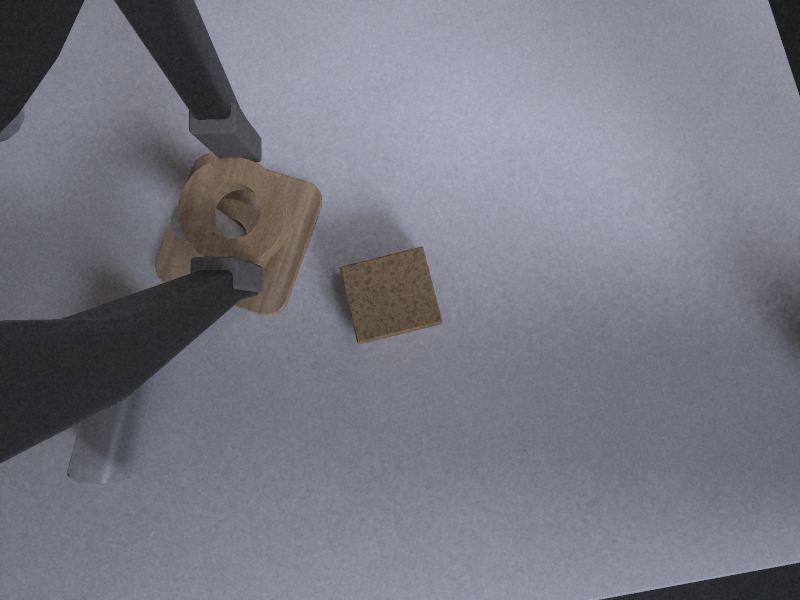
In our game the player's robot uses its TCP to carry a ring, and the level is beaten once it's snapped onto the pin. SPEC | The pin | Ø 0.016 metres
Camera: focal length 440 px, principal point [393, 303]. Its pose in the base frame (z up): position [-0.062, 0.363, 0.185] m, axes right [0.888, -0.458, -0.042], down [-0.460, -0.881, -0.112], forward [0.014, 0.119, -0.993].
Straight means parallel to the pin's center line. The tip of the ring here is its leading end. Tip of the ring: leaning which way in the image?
Left
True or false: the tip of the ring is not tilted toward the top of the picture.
False
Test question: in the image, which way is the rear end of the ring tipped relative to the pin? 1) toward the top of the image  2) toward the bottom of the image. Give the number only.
2
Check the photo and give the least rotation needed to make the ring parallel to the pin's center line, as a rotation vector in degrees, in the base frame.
[-6, 0, 0]
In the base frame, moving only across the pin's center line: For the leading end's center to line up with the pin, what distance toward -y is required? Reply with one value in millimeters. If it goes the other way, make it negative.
-9.1
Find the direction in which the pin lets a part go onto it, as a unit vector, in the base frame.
[0.00, 0.00, -1.00]
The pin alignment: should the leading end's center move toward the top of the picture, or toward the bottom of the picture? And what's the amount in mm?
Up, 0.5 mm
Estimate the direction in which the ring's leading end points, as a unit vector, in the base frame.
[0.00, 0.10, -0.99]
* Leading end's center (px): [241, 216]
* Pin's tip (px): [193, 219]
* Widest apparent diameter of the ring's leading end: 101 px
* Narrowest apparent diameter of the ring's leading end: 100 px
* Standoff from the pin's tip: 4.3 mm
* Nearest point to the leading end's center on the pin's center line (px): [186, 215]
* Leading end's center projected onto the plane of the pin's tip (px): [246, 220]
